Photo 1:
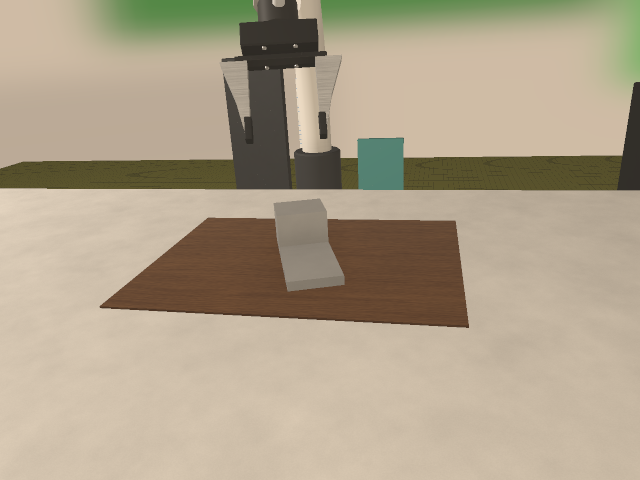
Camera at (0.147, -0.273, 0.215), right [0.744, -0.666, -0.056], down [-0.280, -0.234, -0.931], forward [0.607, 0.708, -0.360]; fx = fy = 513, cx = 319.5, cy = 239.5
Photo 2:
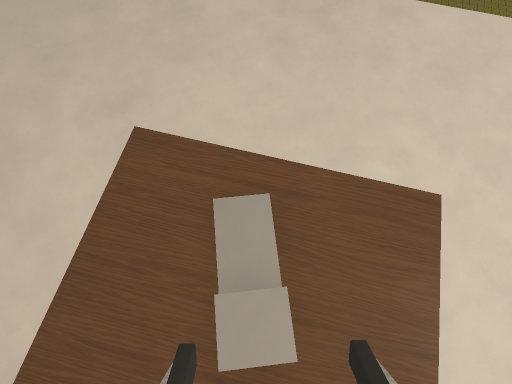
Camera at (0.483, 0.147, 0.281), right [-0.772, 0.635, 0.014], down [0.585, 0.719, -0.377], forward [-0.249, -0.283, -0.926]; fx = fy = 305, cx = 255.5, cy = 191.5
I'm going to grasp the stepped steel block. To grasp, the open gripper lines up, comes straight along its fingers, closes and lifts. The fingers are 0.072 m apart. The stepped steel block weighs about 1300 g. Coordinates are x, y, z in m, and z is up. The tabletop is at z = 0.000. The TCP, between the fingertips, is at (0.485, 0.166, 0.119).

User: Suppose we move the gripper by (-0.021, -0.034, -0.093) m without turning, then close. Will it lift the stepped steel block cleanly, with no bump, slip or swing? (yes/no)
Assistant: yes
